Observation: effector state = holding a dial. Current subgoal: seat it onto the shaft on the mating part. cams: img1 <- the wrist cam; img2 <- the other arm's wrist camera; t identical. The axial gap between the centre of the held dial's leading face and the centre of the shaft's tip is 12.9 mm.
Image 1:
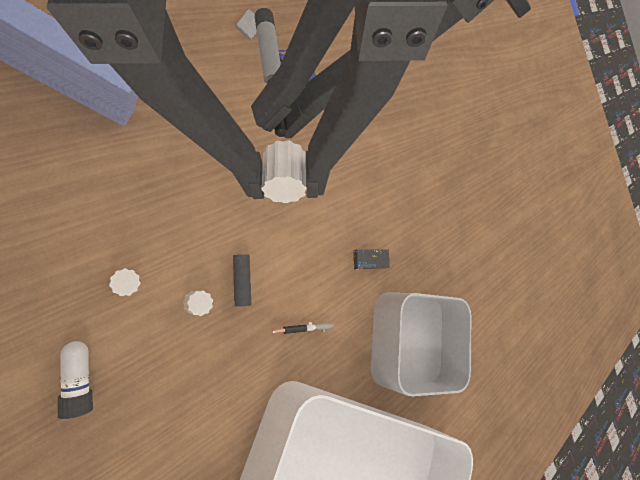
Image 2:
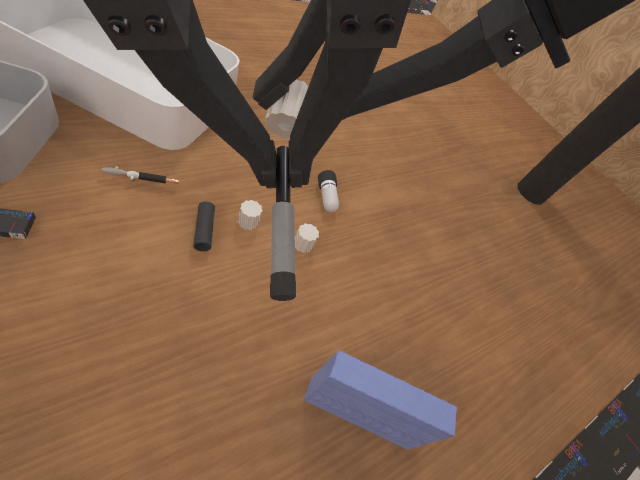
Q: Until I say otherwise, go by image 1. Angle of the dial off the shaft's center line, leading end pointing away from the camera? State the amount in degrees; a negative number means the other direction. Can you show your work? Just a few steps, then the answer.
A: Leading end at (284, 155)
20 mm back along its center line: (284, 186)
If it were straight, that would be at (289, 191)
The difference has a component of 3.8 px towards the camera
At about 0.79 px/mm, that's 3.8 / 0.79 = 4.8 mm
Its tail end leans asin(4.8 / 20) = 14° that way, so its leading end points away from the camera
So: 14
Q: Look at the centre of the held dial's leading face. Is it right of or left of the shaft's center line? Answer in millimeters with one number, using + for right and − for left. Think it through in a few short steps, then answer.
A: Leading end at (284, 155), shaft at (281, 134)
Gap along the axis ≈ 12.9 mm
Pushed straight on, it lands at (281, 133)
Its miss has a component of 0.0 px left
Scale that way ≈ 1.9 px/mm
Offset = 0.0 / 1.9 = 0.0 mm
So: 0.0
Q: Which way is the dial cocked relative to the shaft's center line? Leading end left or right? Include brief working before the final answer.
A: Leading end at (284, 155)
20 mm back along its center line: (284, 186)
If it were straight, that would be at (289, 191)
The difference has a component of 4.8 px left
At about 2.02 px/mm, that's 4.8 / 2.02 = 2.4 mm
Its tail end leans asin(2.4 / 20) = 7° that way, so its leading end points right
So: right
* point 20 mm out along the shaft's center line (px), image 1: (286, 169)
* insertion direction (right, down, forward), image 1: [-0.16, -0.96, 0.25]
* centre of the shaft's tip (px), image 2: (283, 148)
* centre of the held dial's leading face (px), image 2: (285, 126)
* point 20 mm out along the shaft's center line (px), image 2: (283, 117)
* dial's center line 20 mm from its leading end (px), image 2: (294, 96)
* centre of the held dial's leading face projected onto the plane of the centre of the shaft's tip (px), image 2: (285, 146)
